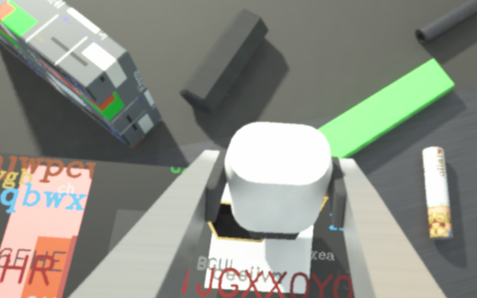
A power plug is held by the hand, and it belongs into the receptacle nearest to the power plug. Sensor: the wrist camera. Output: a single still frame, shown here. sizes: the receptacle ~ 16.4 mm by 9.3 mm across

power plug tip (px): (275, 222)
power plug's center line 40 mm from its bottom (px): (278, 171)
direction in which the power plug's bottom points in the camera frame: [-0.13, 0.48, 0.87]
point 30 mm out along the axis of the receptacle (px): (235, 197)
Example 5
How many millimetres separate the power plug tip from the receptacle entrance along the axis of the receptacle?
Can't tell exactly when looking along the axis: roughly 0 to 7 mm. A side view would help.
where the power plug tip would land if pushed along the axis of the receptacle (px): (274, 225)
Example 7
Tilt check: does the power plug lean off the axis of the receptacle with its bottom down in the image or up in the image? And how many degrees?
down, 5°
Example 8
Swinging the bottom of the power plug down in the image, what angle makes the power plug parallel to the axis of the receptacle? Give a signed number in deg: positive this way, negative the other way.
-5
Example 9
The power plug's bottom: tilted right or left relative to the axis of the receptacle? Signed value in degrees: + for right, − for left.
0
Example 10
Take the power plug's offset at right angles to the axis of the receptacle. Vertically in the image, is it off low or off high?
Low
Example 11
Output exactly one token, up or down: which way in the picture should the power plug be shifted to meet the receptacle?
up
